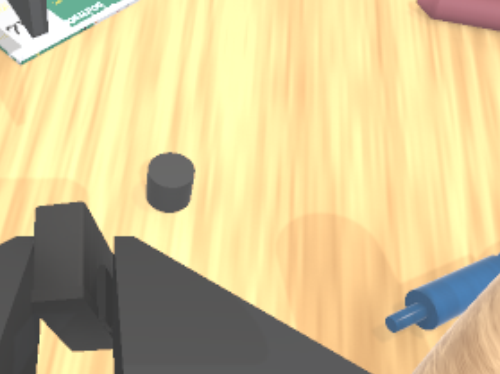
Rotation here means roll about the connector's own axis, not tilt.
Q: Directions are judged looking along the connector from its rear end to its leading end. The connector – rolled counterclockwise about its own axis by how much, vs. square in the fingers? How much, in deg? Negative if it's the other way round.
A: 14
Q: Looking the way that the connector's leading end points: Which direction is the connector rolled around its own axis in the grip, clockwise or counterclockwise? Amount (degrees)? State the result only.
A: Counterclockwise, 14°
